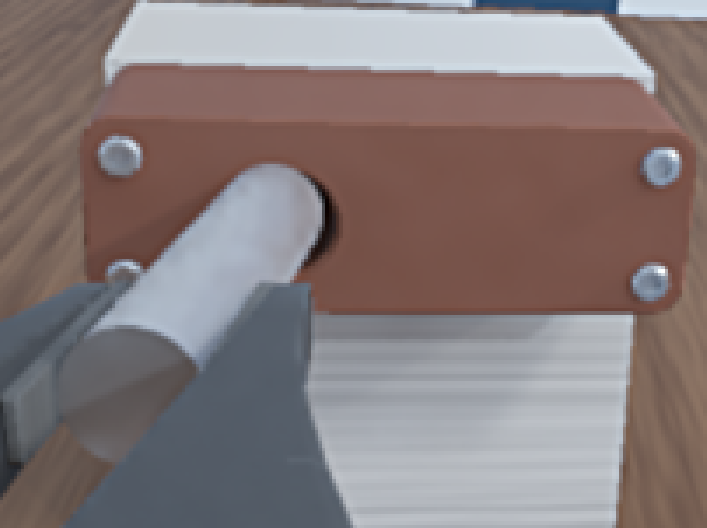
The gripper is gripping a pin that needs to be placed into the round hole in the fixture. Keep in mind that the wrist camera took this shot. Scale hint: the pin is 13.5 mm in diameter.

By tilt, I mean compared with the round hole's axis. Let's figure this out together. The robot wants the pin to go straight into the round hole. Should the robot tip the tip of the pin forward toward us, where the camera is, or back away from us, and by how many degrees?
Forward toward us, 4 degrees.

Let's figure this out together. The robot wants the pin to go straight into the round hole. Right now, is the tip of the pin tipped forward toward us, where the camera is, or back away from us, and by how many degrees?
Back away from us, 4 degrees.

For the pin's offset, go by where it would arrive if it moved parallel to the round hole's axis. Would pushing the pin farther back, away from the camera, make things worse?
No

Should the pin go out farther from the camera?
Yes

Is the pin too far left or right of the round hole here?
left

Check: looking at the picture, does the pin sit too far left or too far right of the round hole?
Too far left

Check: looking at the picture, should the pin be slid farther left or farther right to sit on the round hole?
Farther right

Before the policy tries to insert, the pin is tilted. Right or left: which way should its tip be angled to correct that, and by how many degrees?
Left, 9 degrees
